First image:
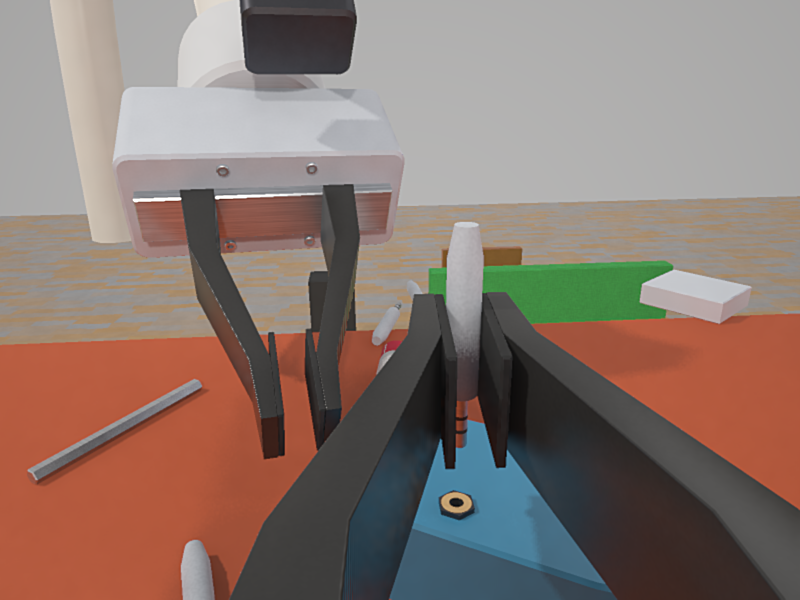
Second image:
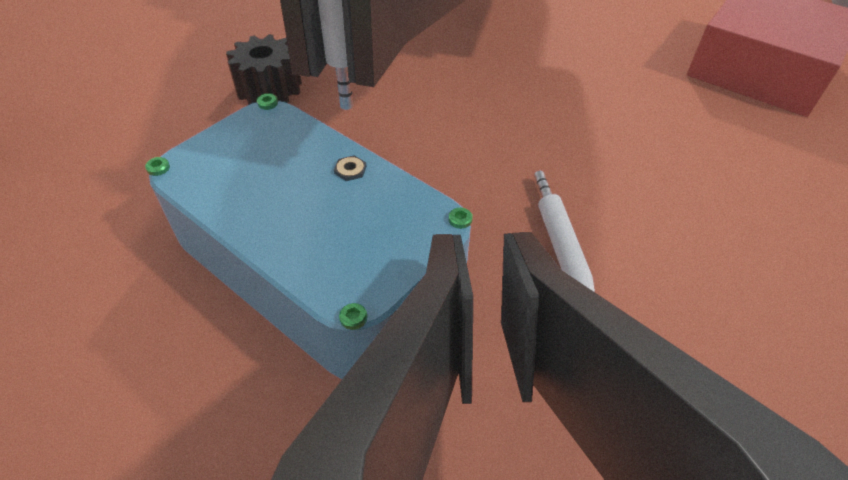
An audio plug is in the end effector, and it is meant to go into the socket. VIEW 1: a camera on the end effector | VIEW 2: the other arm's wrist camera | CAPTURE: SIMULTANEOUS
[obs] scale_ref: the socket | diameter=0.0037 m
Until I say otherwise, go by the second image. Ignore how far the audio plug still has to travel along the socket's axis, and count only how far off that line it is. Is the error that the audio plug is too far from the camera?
Yes
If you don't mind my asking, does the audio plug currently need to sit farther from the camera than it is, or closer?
closer
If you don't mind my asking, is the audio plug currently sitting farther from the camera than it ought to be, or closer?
farther
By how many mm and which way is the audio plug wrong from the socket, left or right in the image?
1.0 mm right
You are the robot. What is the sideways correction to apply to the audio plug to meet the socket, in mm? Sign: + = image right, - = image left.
-1.0 mm
